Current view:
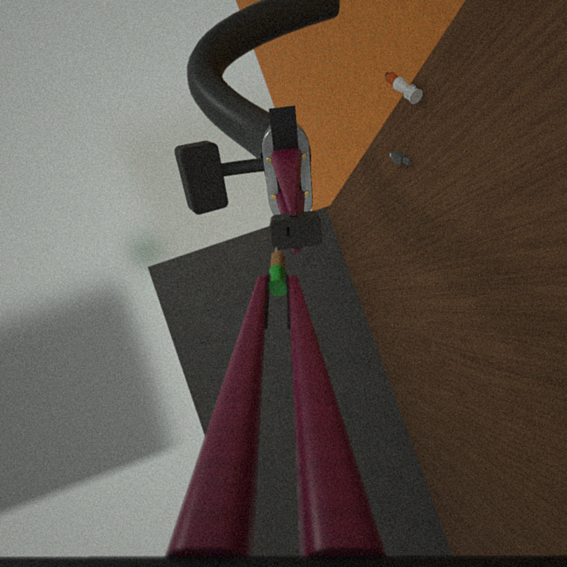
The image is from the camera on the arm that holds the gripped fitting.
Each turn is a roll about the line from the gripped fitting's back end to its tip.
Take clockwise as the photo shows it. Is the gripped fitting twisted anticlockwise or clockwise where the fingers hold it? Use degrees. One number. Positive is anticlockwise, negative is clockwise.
25.3
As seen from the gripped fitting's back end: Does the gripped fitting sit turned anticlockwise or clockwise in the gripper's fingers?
Anticlockwise
